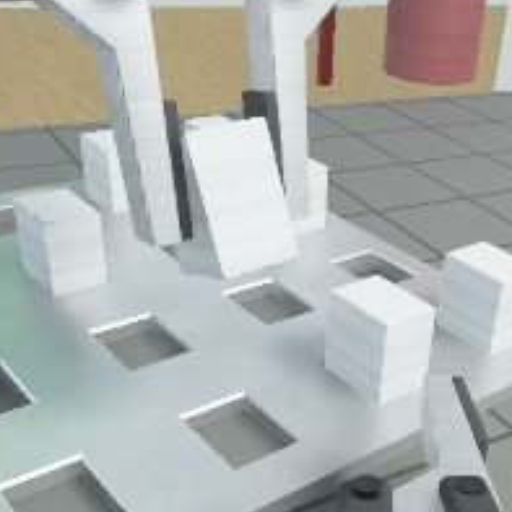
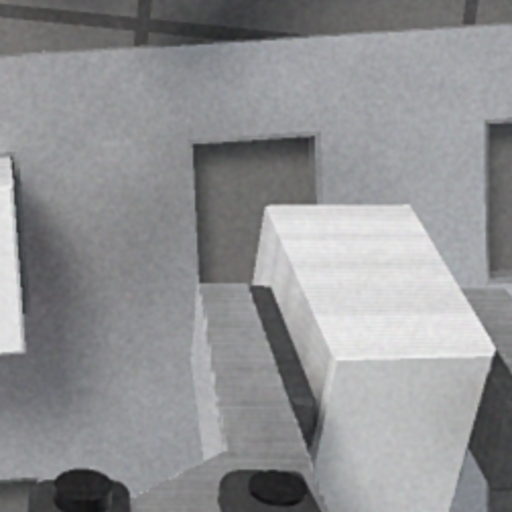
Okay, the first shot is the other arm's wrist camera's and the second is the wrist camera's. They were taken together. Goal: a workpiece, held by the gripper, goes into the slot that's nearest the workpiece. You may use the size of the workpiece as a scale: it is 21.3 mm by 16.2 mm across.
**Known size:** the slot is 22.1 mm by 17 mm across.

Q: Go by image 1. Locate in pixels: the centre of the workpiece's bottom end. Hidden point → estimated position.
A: [239, 267]
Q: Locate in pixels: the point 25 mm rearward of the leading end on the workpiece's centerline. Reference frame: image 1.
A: [205, 141]
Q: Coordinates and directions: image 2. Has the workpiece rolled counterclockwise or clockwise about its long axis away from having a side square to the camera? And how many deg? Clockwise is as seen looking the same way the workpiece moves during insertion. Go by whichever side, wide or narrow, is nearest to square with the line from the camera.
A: clockwise, 29°
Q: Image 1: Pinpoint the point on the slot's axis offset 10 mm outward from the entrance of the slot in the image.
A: [239, 391]
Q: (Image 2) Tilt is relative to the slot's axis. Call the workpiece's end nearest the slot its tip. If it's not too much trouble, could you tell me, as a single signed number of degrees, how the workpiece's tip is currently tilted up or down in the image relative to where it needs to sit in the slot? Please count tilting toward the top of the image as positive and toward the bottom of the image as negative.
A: +22°
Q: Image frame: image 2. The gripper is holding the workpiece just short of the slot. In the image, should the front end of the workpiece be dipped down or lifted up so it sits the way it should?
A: down
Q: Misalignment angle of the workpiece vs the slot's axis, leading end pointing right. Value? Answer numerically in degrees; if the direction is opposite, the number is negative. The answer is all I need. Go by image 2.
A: -4
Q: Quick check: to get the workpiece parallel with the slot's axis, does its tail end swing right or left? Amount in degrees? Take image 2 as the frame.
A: left, 4°
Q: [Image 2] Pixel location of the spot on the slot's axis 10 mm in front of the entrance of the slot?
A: [270, 233]
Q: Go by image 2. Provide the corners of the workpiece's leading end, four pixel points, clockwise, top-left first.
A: [268, 207], [403, 206], [370, 355], [243, 358]
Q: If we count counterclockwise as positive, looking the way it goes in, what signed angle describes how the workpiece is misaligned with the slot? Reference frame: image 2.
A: -6°
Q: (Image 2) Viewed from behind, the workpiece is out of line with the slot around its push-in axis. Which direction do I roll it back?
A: Counterclockwise
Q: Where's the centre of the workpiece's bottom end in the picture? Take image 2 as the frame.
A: [321, 284]
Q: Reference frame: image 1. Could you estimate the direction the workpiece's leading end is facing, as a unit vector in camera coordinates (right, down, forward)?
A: [0.21, 0.93, 0.30]
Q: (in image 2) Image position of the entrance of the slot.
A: [257, 219]
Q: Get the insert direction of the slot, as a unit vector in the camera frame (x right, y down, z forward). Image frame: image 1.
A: [-0.09, 0.84, 0.54]
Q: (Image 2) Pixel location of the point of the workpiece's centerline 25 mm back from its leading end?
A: [388, 427]
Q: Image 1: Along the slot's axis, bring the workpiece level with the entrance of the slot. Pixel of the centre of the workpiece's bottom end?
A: [240, 427]
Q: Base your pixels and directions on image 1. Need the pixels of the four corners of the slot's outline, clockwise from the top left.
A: [182, 416], [243, 393], [298, 438], [235, 467]
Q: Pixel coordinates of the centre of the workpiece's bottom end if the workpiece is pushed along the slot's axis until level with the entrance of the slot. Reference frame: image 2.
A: [257, 219]
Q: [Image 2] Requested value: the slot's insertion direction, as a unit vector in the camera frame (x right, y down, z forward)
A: [-0.09, -0.21, 0.97]
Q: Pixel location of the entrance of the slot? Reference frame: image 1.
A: [240, 427]
